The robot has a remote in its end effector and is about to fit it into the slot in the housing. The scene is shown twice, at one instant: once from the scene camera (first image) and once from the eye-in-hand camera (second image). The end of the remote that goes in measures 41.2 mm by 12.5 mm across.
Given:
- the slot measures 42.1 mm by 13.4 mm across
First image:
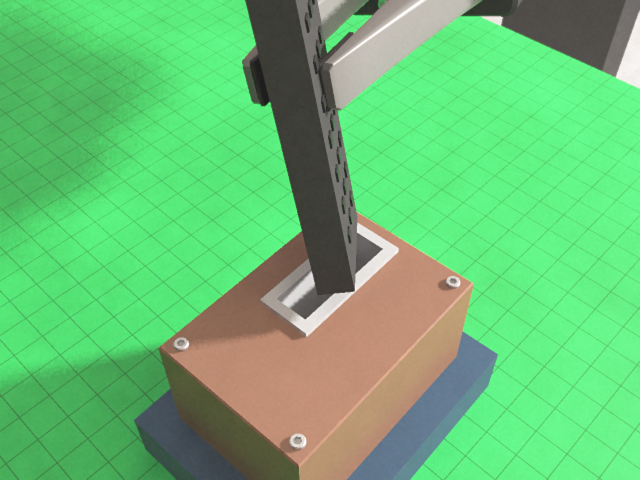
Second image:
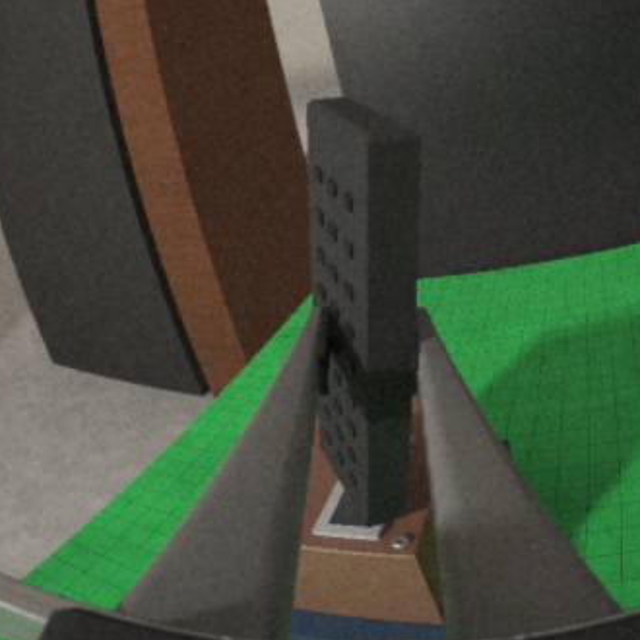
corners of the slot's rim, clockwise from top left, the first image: (276, 298), (354, 231), (383, 248), (305, 319)
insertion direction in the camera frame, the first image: [0.00, 0.67, 0.74]
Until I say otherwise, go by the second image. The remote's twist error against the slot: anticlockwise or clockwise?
The twist error is anticlockwise.
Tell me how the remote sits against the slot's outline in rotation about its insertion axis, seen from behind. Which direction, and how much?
Counterclockwise, 39 degrees
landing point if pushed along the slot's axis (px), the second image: (363, 491)
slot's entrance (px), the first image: (331, 273)
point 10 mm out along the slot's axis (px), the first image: (331, 254)
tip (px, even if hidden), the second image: (360, 483)
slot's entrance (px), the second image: (366, 482)
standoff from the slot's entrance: 4.6 mm
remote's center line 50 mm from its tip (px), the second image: (358, 379)
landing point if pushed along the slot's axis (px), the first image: (339, 265)
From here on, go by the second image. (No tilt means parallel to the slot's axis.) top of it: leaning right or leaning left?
right
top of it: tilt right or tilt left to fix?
left
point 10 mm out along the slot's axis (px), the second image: (359, 464)
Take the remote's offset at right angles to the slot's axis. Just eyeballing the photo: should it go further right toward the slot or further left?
It should go further right.
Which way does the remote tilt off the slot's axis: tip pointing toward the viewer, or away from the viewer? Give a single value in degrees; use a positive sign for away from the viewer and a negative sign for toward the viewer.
8
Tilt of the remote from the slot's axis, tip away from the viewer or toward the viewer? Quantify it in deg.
away, 8 degrees
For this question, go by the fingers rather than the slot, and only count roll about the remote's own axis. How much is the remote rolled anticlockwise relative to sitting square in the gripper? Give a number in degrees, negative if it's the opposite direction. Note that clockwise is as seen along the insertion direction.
23
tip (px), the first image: (339, 256)
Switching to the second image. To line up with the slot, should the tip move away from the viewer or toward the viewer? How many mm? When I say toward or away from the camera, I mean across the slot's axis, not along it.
away, 4.1 mm
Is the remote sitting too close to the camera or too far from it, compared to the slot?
Too close
